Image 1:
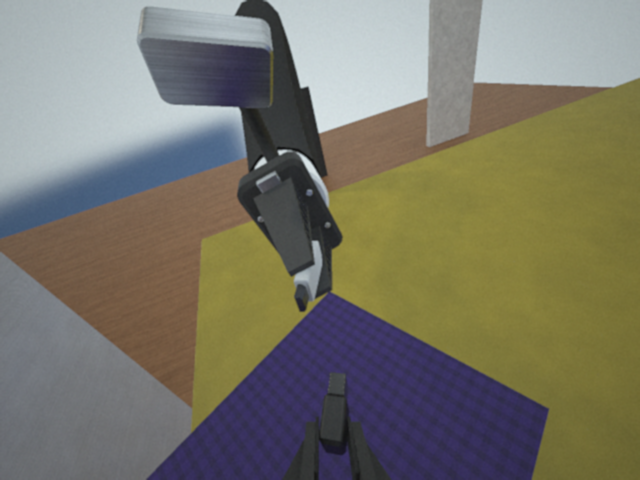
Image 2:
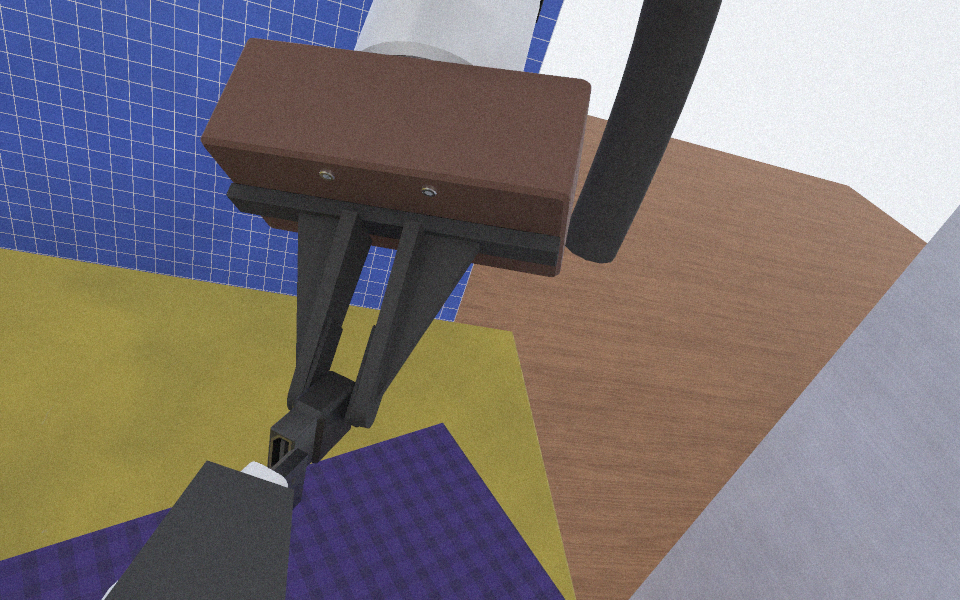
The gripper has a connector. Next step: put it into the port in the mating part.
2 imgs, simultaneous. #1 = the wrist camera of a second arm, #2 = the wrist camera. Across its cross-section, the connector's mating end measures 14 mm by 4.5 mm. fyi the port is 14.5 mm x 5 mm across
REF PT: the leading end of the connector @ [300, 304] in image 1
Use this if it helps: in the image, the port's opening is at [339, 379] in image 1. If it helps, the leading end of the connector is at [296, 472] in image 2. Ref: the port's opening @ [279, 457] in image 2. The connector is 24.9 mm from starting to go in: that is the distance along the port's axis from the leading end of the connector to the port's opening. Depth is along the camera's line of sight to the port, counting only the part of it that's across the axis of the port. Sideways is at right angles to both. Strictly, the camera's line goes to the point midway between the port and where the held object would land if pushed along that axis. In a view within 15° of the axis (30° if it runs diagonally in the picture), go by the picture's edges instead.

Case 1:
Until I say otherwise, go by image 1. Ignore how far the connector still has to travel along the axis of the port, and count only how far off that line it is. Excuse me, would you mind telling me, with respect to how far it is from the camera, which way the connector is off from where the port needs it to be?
Too near the camera
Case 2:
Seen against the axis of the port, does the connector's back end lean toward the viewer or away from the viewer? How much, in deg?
0°
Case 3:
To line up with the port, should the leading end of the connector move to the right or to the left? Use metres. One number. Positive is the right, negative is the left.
0.0281
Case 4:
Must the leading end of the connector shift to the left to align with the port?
no
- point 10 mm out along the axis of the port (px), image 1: [341, 361]
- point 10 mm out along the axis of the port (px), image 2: [254, 480]
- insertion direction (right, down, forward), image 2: [0.37, -0.38, 0.85]
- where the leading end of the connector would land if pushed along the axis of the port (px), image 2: [361, 406]
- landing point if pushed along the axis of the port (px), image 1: [289, 348]
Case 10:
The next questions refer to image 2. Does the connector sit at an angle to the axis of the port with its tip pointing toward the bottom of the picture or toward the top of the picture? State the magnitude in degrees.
0°
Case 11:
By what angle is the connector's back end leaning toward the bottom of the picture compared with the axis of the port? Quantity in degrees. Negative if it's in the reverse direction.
0
